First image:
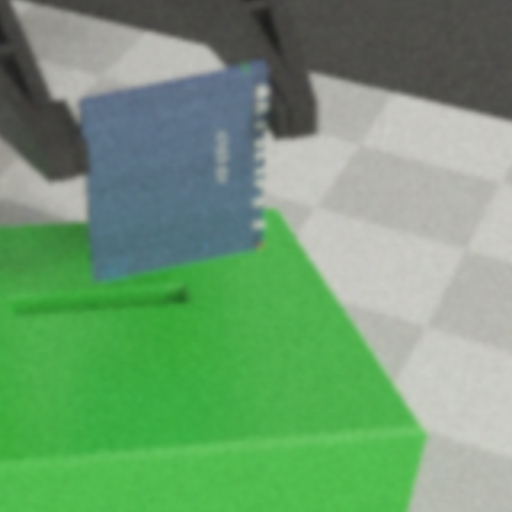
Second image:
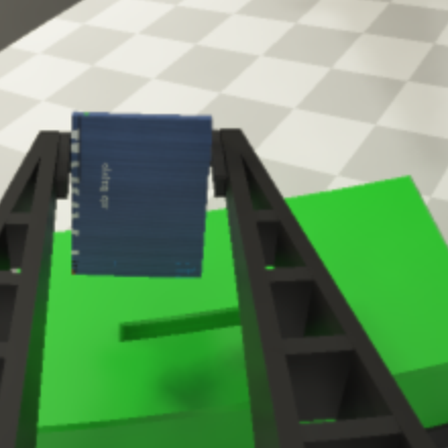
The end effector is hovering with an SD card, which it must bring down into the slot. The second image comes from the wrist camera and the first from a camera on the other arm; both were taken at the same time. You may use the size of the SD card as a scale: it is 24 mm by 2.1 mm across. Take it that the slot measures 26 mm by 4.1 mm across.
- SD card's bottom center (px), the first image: (176, 261)
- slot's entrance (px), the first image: (99, 299)
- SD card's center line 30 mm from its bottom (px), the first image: (172, 95)
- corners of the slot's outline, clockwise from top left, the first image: (9, 297), (181, 285), (190, 300), (15, 313)
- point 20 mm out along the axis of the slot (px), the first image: (113, 181)
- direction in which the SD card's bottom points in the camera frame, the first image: [0.15, 0.70, 0.69]
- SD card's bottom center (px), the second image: (136, 274)
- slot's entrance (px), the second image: (191, 322)
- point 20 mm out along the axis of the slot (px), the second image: (178, 242)
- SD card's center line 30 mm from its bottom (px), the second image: (141, 126)
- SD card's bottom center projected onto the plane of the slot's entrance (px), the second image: (143, 310)
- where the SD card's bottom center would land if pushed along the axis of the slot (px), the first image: (169, 315)

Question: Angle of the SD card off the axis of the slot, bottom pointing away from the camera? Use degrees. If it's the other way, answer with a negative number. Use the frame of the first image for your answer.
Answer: +12

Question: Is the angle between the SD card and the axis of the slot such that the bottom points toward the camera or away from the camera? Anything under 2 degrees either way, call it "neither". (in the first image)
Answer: away

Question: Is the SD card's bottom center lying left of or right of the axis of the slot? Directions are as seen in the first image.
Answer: right

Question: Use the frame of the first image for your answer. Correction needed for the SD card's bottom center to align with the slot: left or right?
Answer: left

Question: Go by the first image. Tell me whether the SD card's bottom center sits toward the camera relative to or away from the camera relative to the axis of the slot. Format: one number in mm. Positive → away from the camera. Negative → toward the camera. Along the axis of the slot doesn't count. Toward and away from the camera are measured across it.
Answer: -2

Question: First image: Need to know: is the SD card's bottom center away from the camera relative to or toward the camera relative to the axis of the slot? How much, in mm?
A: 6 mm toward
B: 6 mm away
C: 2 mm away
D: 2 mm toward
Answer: D

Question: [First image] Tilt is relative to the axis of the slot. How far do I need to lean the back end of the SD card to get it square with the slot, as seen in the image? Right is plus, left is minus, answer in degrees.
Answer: 7°

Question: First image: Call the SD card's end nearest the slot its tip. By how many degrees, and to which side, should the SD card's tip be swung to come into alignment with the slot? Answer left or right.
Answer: 7 degrees, left

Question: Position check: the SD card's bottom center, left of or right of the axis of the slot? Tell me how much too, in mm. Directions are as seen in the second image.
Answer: left, 8 mm

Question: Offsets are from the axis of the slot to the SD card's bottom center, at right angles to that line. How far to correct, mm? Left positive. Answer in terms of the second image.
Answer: -8 mm

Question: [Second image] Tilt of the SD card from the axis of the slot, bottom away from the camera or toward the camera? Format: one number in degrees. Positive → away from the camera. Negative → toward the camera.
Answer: -8

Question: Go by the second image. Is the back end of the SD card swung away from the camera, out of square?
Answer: Yes
